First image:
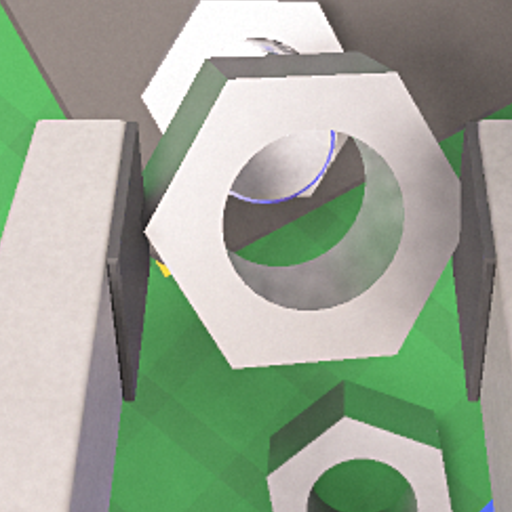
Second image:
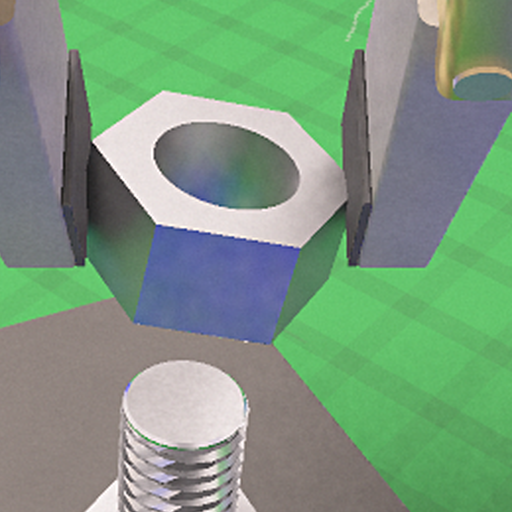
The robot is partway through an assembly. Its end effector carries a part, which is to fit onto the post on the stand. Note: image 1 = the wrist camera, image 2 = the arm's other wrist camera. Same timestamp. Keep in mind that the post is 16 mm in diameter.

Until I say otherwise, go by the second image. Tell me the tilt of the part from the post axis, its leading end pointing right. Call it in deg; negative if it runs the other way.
-8
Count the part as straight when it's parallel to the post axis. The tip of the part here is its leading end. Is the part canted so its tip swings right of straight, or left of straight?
Left
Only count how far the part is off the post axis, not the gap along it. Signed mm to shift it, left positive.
1 mm
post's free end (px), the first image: x=266, y=137
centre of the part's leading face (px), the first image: x=283, y=185
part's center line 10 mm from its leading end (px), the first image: x=305, y=210
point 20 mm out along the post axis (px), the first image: x=276, y=176
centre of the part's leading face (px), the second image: x=201, y=260
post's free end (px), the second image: x=185, y=400
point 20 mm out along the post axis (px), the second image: x=195, y=272
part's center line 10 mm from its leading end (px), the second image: x=220, y=190
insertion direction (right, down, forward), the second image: [-0.07, 0.83, 0.56]
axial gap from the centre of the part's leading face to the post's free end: 22 mm
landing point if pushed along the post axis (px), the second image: x=189, y=403
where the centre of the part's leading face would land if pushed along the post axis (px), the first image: x=271, y=141
